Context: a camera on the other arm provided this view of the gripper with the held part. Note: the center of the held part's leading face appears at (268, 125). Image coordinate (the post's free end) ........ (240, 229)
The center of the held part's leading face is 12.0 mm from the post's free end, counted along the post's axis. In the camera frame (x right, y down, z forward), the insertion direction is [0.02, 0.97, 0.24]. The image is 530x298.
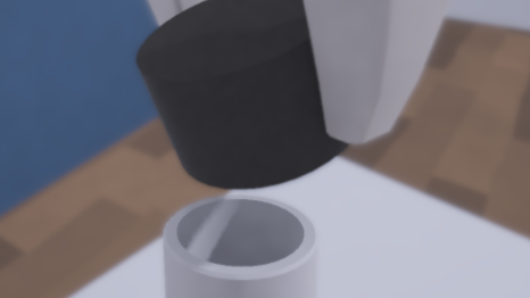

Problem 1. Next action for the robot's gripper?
Swing the held part's tail end 16.7° to the right and 14.1° further from the camera, pivoting on its leading end. Shift the held part 3.8 mm to the left and 6.9 mm nearer to the camera. Then guide it straight on.
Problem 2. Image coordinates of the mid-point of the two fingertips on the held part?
(268, 102)
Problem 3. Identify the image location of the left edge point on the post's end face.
(166, 226)
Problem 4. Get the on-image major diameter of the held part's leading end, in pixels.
193
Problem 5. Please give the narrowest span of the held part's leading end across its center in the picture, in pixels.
106
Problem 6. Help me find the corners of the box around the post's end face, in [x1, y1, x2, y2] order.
[165, 194, 315, 274]
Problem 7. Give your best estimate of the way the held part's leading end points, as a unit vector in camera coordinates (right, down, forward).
[0.32, 0.85, 0.42]
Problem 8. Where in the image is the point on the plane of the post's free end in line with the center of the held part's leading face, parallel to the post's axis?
(267, 204)
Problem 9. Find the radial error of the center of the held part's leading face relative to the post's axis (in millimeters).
7.8
